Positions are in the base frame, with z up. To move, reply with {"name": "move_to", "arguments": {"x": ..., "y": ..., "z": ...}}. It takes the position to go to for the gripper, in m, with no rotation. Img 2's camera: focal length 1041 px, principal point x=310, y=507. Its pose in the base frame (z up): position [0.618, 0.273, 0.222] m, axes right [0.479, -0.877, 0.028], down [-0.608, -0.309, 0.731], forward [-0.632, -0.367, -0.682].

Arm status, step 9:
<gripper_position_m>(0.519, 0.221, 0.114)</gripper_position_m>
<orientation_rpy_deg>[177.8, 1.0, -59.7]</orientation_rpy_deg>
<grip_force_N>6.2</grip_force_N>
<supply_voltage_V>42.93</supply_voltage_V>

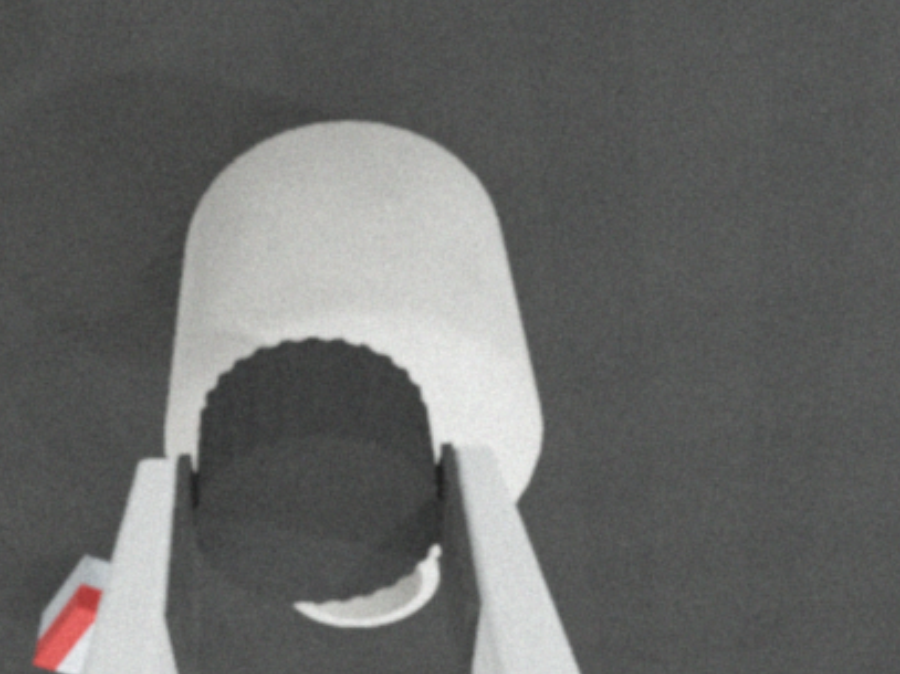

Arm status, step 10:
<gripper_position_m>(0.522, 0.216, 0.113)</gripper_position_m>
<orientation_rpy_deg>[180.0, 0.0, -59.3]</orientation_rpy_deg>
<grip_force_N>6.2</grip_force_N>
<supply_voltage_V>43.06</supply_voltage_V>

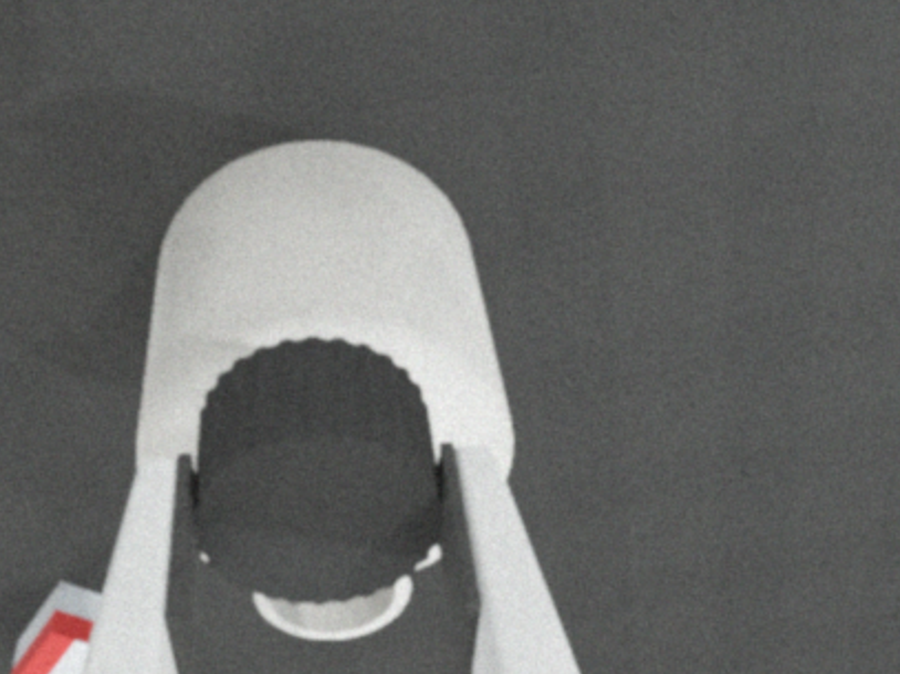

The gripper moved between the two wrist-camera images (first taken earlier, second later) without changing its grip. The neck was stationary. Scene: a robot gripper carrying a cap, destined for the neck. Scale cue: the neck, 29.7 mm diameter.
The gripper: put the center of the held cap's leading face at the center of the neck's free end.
{"name": "move_to", "arguments": {"x": 0.485, "y": 0.192, "z": 0.112}}

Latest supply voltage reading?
43.06 V
